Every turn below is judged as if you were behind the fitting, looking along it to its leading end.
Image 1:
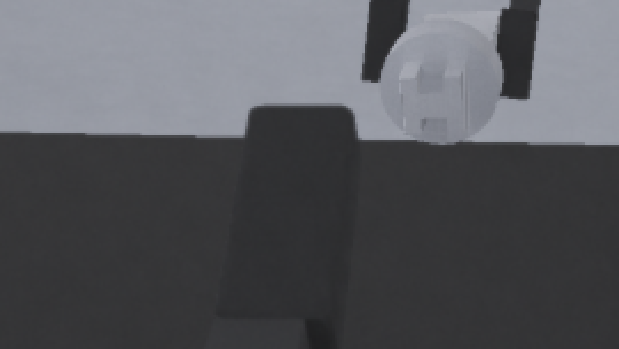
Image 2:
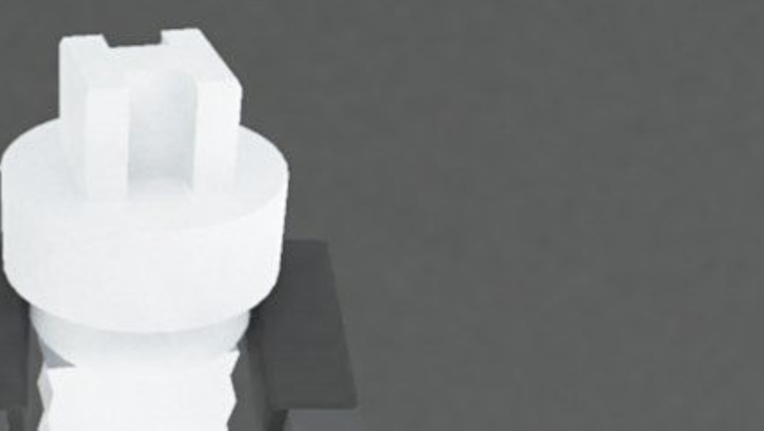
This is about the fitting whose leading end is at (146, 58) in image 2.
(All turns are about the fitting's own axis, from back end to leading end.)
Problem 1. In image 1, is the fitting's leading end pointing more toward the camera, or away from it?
Toward

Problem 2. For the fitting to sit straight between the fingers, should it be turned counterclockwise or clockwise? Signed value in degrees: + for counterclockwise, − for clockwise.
+9

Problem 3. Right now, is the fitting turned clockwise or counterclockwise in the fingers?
Clockwise
